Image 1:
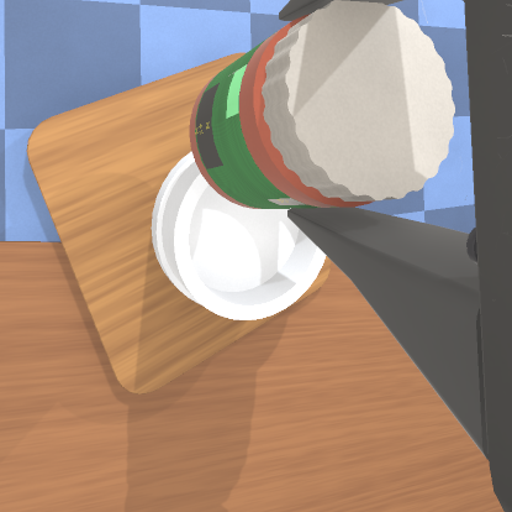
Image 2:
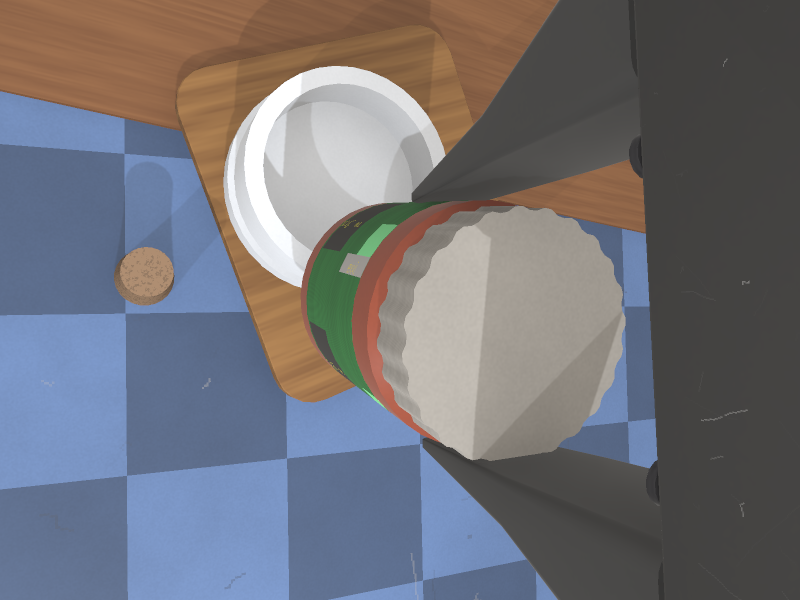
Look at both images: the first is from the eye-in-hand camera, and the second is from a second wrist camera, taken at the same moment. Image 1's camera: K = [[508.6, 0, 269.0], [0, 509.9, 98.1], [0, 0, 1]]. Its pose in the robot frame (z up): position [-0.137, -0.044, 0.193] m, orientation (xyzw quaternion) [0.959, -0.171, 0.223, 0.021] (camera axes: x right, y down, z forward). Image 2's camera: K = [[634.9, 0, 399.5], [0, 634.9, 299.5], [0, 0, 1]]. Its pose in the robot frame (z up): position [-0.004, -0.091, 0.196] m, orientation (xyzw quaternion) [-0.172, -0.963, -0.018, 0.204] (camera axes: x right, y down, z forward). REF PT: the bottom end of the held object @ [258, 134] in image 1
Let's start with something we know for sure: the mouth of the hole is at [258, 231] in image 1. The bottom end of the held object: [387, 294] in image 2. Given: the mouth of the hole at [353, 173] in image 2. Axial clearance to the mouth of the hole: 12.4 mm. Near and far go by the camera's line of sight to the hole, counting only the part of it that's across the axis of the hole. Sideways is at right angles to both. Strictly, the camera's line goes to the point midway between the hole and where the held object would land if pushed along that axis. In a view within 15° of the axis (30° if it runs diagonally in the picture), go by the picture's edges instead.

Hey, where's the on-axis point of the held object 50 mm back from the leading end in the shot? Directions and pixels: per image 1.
[337, 108]
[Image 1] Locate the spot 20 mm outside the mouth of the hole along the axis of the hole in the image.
[283, 243]
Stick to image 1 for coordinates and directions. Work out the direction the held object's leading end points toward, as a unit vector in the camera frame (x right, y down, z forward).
[-0.44, 0.20, 0.88]
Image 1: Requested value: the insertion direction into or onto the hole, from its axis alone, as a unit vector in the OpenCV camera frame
[-0.44, 0.04, 0.90]
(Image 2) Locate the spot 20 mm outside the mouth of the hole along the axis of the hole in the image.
[378, 157]
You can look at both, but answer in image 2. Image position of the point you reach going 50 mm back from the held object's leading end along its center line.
[476, 323]
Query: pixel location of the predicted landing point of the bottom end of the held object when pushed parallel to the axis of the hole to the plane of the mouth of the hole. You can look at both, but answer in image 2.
[371, 296]
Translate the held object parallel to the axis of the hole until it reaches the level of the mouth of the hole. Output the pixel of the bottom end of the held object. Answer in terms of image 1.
[244, 133]
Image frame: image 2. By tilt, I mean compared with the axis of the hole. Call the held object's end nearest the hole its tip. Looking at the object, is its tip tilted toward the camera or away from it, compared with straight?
away
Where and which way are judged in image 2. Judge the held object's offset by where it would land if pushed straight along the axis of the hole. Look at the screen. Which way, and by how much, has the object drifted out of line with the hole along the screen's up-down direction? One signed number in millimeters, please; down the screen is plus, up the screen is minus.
+36 mm
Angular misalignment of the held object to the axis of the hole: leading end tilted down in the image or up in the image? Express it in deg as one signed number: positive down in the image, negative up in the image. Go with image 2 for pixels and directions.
-9
